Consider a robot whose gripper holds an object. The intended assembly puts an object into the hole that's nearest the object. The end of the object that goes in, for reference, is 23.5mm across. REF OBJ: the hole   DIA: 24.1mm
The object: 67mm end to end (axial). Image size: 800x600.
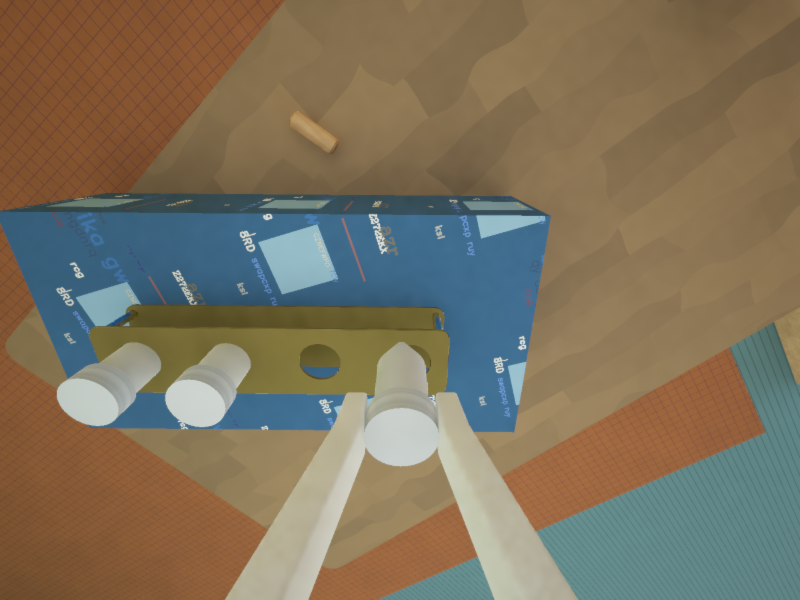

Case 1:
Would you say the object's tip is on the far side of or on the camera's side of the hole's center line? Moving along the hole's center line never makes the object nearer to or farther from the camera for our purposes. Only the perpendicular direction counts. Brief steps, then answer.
Leading end at (401, 346), hole at (410, 363)
Gap along the axis ≈ 6.5 mm
Pushed straight in, it lands at (401, 340)
Its miss has a component of 22.7 px towards the camera
Scale that way ≈ 1.52 px/mm
Offset = 22.7 / 1.52 = 14.9 mm
Answer: camera's side
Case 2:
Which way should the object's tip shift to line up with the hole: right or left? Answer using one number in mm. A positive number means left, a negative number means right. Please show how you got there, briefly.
Leading end at (401, 346), hole at (410, 363)
Gap along the axis ≈ 6.5 mm
Pushed straight in, it lands at (401, 340)
Its miss has a component of 8.4 px left
Scale that way ≈ 1.77 px/mm
Offset = 8.4 / 1.77 = 4.7 mm
Answer: -4.7
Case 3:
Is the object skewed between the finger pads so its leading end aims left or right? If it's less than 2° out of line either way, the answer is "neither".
neither
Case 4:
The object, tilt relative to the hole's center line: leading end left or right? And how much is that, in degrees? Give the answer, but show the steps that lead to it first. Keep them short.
Leading end at (401, 346)
50 mm back along its center line: (401, 408)
If it were straight, that would be at (400, 408)
The difference has a component of 0.9 px right
At about 2.41 px/mm, that's 0.9 / 2.41 = 0.4 mm
Its back end leans asin(0.4 / 50) = 0° that way
Answer: 0°
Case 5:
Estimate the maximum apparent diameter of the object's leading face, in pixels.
11 px
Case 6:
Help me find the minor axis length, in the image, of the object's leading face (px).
9 px
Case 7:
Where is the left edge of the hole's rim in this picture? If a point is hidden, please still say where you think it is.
(389, 363)
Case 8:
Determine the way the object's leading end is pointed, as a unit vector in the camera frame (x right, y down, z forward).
[0.00, -0.40, 0.92]
